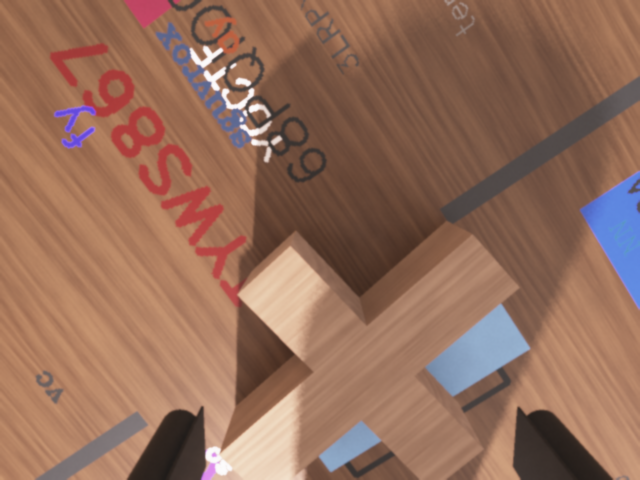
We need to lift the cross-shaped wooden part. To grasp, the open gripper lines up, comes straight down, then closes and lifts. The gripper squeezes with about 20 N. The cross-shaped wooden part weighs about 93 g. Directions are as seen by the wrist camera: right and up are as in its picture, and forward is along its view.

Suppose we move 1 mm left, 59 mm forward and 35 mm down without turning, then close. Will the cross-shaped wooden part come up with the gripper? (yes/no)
no

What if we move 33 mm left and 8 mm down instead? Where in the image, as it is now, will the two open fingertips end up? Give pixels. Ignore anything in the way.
(80, 468) and (389, 468)

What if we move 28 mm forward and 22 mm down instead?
(225, 468) and (479, 468)

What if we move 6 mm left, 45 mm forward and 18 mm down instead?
(218, 433) and (446, 434)
